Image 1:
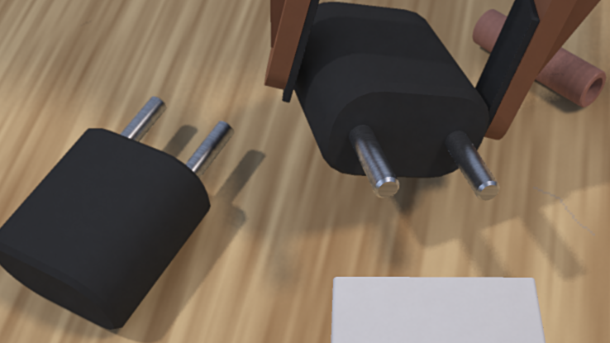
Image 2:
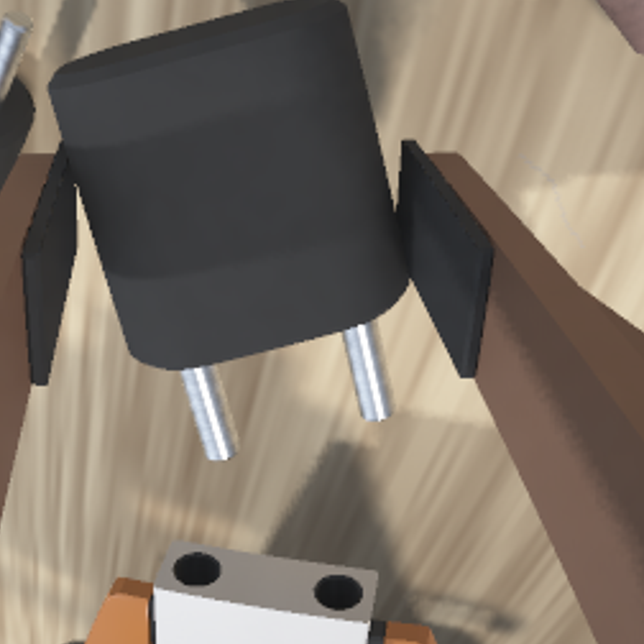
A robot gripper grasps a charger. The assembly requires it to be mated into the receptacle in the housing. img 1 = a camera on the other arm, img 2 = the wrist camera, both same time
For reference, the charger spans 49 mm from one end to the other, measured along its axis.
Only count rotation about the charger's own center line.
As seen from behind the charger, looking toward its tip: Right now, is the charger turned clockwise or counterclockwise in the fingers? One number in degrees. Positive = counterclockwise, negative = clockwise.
-1
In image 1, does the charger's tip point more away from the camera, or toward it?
toward
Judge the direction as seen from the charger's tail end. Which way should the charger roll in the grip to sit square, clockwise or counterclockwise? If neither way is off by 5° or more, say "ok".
ok
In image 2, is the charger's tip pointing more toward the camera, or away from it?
away
